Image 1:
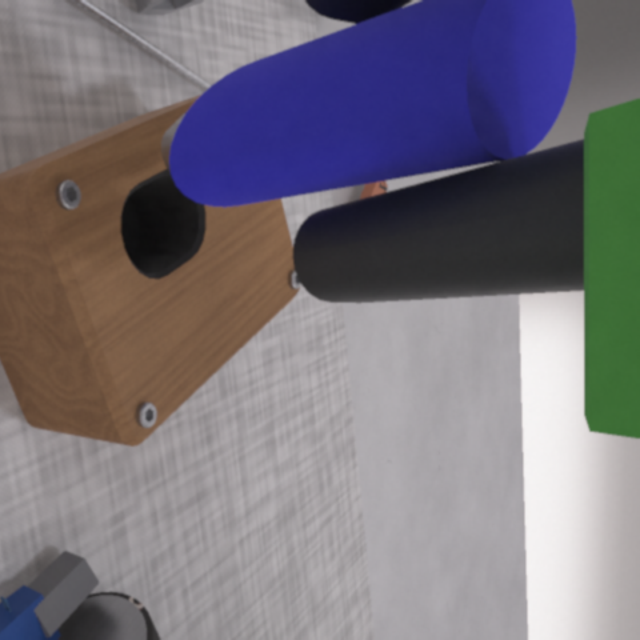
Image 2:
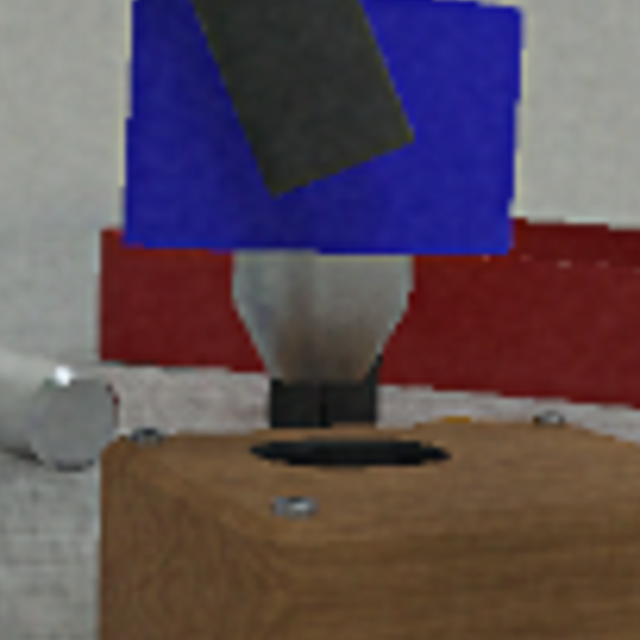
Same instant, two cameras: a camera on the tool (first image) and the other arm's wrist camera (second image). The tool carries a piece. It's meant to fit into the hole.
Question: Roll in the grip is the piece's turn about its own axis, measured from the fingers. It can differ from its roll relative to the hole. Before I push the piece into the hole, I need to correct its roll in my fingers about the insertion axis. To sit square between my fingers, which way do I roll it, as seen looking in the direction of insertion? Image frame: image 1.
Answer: Clockwise
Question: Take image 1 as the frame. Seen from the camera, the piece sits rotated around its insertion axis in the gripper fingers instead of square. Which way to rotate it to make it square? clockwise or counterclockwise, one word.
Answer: clockwise
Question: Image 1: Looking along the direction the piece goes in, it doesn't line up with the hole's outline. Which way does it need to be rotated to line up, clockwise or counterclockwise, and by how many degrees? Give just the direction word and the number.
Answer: counterclockwise 1.8
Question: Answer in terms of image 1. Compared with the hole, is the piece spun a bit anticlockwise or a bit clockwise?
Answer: clockwise
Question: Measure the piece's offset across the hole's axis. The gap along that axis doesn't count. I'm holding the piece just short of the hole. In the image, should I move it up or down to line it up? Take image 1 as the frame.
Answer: down
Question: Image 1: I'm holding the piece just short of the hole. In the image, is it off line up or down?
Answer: up
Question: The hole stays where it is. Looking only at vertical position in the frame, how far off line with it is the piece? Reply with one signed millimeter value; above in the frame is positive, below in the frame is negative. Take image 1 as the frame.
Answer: +12 mm
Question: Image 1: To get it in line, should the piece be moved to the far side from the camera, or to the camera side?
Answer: To the far side from the camera, 1 mm.
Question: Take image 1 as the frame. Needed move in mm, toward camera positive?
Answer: -1 mm
